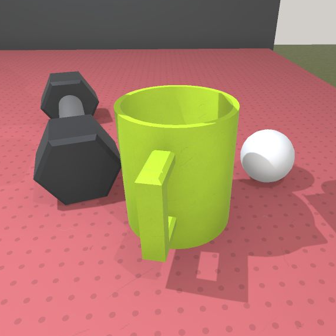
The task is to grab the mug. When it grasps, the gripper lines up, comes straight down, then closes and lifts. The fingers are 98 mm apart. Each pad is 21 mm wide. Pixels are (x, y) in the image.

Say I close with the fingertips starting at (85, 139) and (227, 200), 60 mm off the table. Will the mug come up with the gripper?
Yes
